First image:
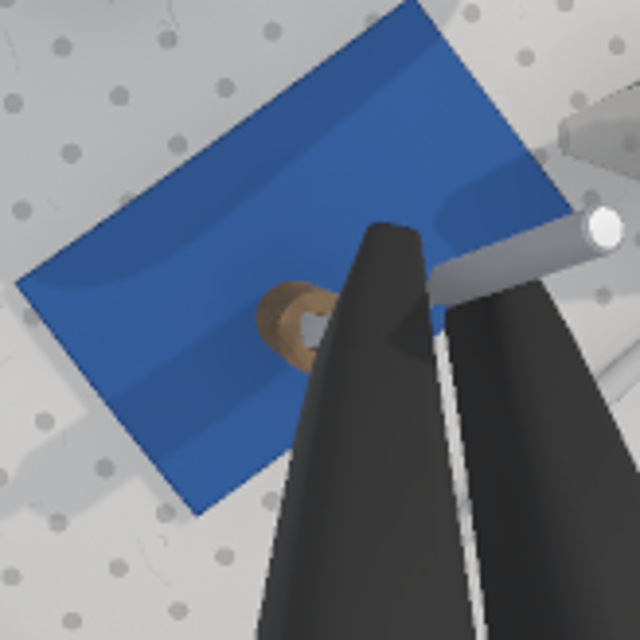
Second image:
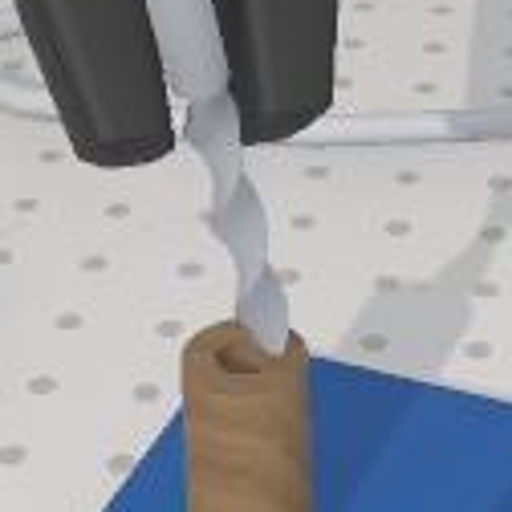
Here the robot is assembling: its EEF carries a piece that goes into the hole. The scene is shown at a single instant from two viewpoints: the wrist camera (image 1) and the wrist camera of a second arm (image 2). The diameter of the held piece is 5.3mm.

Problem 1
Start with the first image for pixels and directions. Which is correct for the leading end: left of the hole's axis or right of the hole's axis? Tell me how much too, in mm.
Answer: left, 2.3 mm
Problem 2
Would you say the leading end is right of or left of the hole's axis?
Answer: left
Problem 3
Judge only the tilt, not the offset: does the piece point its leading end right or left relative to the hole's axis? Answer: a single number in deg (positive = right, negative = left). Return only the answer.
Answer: -16.0
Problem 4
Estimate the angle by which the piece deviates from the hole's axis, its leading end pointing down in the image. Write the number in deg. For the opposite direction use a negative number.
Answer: 13.3
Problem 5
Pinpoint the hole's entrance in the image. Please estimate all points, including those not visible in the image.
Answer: [320, 332]
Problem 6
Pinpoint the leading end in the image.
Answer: [307, 329]
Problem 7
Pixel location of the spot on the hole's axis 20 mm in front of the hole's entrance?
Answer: [348, 348]
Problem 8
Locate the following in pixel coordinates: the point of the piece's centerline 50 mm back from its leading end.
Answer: [501, 265]
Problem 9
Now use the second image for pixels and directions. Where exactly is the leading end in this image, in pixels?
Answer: [267, 336]
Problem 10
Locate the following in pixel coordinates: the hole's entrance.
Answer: [244, 356]
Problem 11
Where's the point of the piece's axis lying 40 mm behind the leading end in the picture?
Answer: [196, 66]
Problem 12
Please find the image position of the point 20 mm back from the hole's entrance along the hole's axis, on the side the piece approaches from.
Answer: [238, 179]
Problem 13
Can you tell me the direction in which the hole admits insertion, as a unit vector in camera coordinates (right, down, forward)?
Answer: [0.01, 0.94, 0.34]
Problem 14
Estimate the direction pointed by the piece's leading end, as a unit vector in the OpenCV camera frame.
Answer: [0.13, 0.76, 0.64]
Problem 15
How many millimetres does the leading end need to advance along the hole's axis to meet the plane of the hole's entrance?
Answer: 1.9 mm
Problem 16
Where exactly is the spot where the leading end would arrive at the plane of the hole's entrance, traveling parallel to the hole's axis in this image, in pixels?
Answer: [268, 352]
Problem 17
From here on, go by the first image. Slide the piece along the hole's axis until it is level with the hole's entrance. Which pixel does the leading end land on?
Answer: [305, 328]
